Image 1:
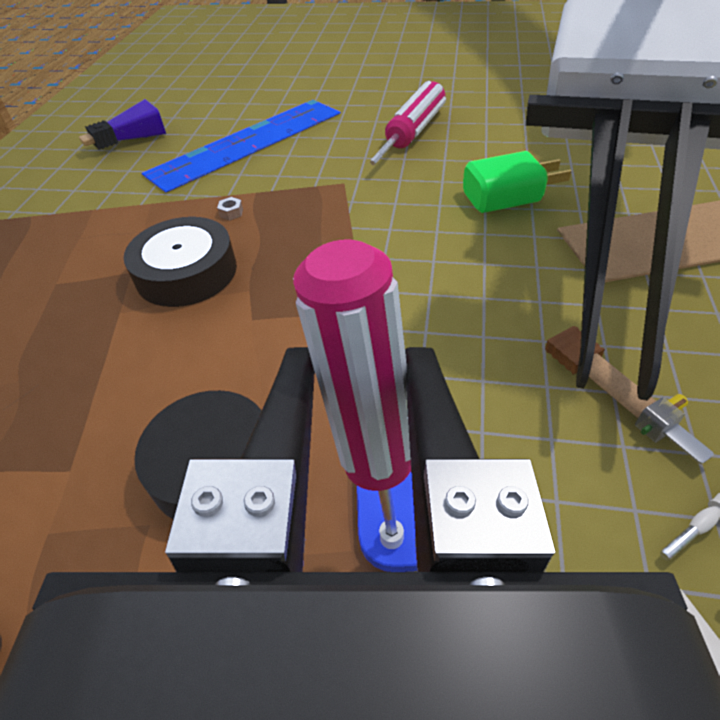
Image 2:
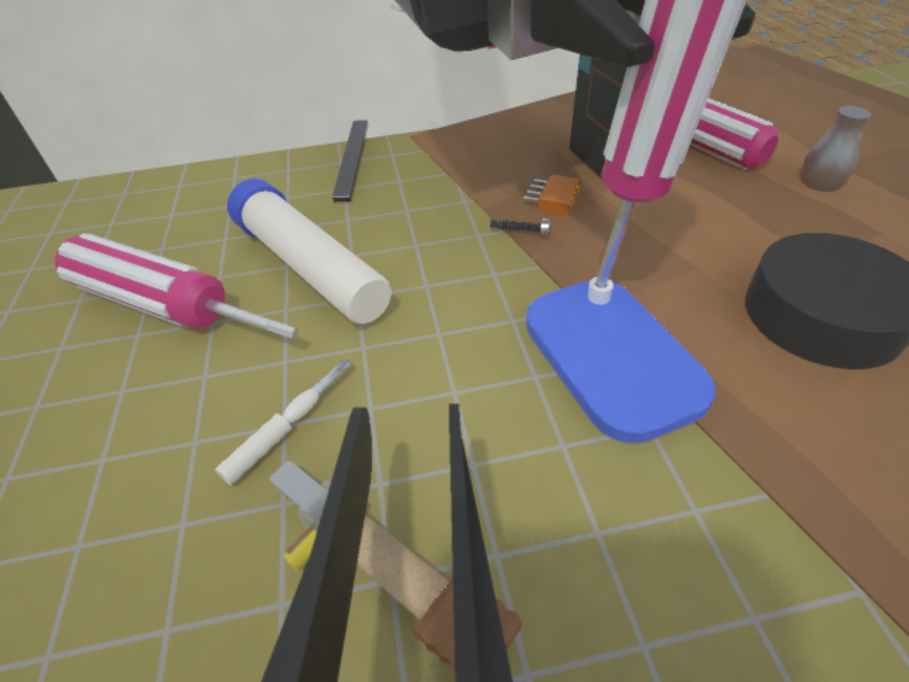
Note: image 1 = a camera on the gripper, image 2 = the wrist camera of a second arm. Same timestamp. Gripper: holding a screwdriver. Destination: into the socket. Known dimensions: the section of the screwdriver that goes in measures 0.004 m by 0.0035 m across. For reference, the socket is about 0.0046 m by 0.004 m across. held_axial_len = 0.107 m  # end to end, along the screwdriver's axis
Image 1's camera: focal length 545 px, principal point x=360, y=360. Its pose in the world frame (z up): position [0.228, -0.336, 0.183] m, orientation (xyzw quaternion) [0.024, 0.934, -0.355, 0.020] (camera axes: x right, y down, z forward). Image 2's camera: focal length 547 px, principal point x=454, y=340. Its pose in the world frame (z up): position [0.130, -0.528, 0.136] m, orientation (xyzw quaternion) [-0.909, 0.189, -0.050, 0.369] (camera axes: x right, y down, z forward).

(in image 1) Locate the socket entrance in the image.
x=391, y=530

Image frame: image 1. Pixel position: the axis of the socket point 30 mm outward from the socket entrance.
x=390, y=485

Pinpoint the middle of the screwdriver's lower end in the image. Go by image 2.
x=601, y=283

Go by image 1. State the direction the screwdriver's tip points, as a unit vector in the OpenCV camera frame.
[0.13, 0.70, 0.70]

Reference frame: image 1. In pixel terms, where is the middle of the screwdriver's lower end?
x=392, y=529

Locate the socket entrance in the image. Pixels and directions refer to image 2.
x=601, y=284

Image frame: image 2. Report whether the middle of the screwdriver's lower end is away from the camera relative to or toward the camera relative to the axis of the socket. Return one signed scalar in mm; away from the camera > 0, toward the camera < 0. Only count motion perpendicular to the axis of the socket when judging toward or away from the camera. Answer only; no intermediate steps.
0

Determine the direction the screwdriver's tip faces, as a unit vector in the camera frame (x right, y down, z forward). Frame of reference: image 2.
[-0.05, 0.67, 0.74]

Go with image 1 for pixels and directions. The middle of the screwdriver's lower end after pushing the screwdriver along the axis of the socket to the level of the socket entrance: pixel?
x=392, y=530

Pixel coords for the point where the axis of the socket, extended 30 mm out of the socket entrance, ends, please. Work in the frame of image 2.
x=615, y=208

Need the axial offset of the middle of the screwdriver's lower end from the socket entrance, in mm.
0 mm

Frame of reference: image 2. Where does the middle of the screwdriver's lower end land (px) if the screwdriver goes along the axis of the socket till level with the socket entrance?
x=601, y=284

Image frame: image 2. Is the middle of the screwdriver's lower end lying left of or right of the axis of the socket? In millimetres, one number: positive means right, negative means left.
0

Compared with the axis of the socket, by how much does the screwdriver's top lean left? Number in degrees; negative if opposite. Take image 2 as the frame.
-6

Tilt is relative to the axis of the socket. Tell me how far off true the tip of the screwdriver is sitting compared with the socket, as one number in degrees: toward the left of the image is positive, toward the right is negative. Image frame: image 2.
6°
